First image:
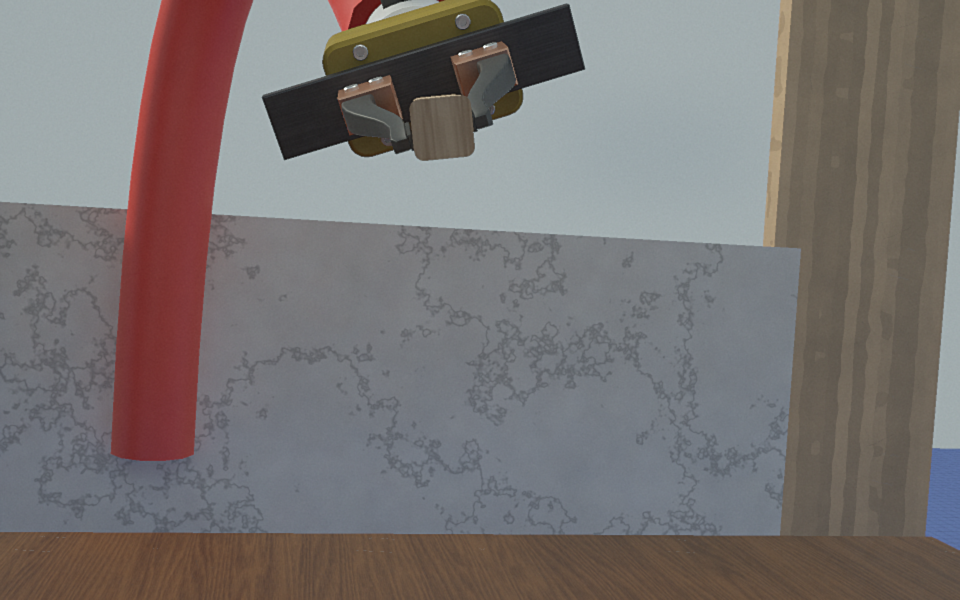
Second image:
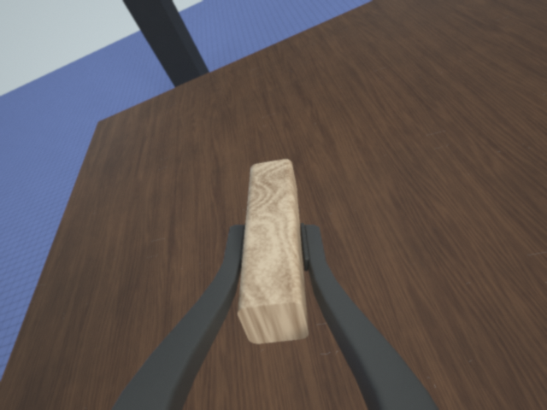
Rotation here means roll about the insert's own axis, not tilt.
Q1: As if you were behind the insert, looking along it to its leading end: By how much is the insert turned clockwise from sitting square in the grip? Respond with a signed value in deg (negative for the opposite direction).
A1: -11
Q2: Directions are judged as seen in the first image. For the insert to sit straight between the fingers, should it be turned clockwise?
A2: no
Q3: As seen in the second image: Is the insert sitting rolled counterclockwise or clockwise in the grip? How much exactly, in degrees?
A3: counterclockwise, 11°
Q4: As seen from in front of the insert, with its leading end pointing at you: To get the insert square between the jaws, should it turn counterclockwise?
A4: yes
